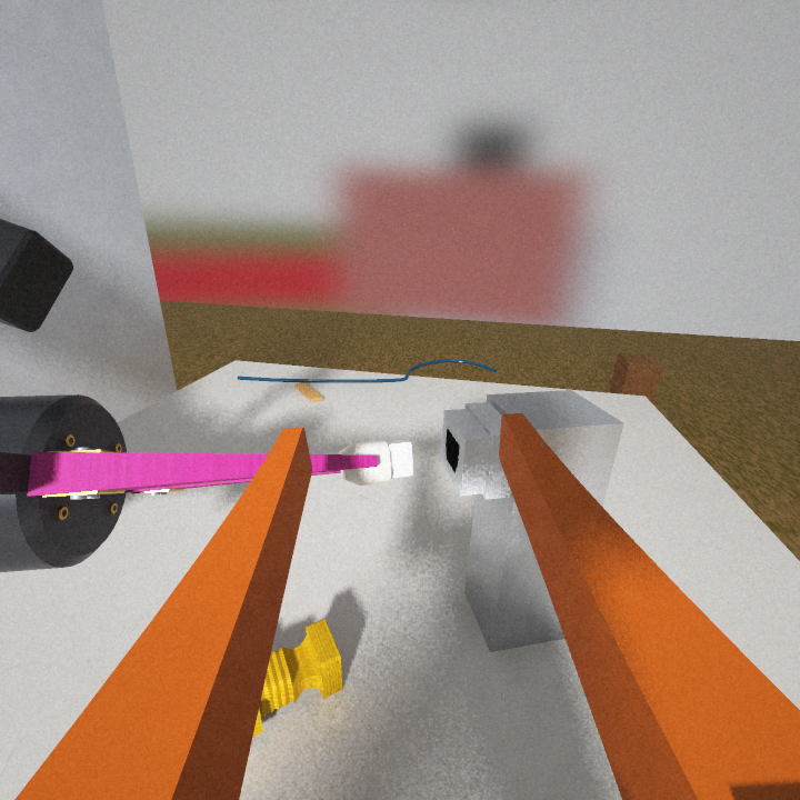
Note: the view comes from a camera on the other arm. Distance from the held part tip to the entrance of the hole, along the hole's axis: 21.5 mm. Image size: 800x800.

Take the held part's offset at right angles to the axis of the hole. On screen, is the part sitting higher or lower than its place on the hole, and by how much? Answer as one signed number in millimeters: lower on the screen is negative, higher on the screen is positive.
-1.1 mm
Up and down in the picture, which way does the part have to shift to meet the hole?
Up
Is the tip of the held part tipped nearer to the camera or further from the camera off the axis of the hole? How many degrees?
4° further
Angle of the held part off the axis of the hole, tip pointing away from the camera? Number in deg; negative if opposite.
4
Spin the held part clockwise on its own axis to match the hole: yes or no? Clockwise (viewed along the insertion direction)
yes
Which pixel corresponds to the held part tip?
(407, 457)
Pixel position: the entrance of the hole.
(451, 451)
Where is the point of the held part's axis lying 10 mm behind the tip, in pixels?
(386, 459)
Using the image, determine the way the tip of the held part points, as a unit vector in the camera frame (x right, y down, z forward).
[0.96, -0.08, 0.26]
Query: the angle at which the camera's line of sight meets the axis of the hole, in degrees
72
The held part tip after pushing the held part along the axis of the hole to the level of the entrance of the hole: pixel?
(453, 453)
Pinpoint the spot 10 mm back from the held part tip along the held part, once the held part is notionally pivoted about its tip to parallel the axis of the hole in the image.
(386, 459)
